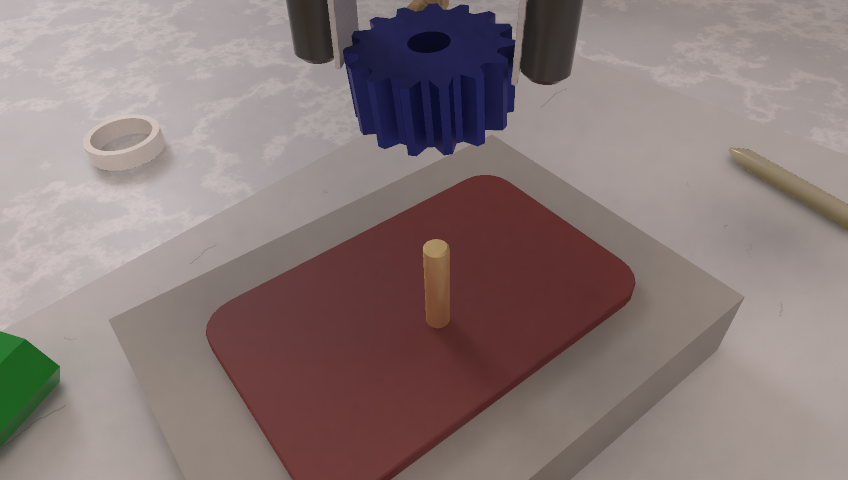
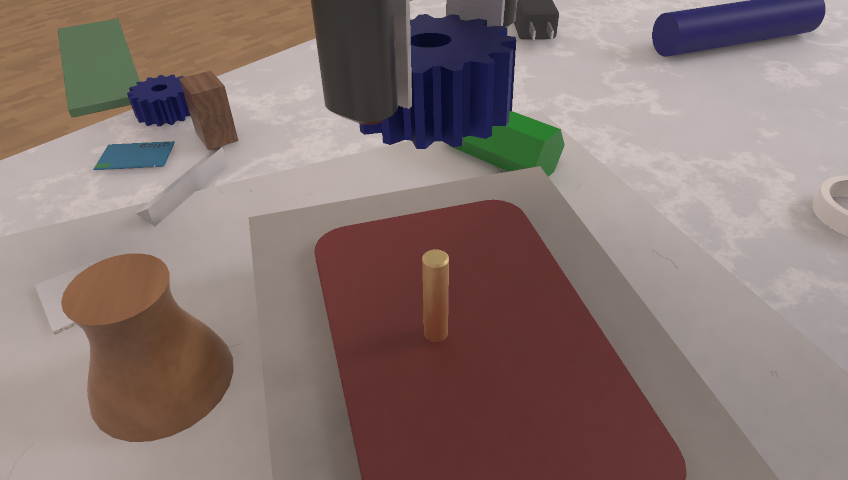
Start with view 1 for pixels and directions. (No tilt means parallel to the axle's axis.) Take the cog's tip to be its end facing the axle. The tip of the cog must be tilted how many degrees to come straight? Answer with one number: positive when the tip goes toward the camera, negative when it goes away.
+2°
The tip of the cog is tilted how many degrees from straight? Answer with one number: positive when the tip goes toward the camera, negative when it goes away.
-2°
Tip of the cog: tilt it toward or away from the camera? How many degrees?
Toward, 2°
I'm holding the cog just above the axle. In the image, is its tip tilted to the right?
Yes
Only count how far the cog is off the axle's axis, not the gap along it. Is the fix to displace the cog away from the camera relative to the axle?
Yes
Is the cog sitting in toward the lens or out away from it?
in
